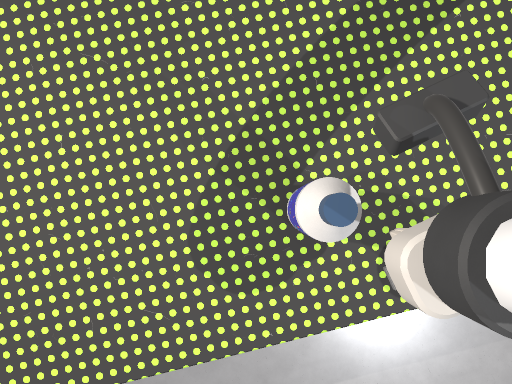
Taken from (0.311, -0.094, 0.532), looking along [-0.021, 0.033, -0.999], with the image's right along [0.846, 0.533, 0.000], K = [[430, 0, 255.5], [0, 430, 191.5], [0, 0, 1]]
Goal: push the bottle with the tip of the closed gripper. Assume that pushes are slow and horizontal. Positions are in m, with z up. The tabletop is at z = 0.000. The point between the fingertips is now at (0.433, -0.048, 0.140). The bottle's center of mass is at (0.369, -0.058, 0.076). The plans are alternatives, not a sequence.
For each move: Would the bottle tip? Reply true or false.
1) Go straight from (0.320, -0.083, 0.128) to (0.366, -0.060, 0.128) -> true
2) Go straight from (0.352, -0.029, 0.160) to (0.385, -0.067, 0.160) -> true
